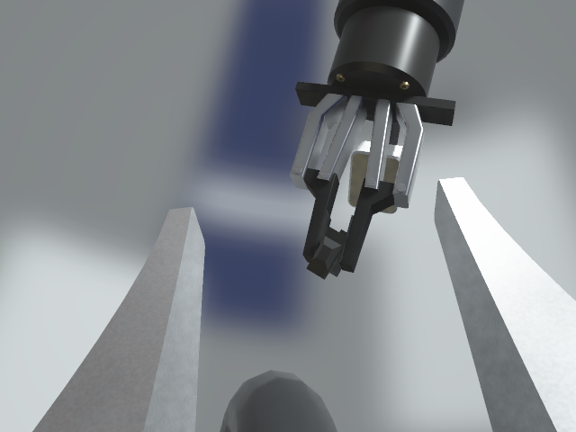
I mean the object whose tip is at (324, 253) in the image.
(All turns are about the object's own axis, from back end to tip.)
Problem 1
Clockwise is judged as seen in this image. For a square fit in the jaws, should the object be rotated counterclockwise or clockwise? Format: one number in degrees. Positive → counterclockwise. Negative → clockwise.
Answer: 18
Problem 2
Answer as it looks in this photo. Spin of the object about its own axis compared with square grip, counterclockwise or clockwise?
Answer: Clockwise
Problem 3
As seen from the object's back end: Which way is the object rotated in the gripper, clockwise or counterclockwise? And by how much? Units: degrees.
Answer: Counterclockwise, 18°
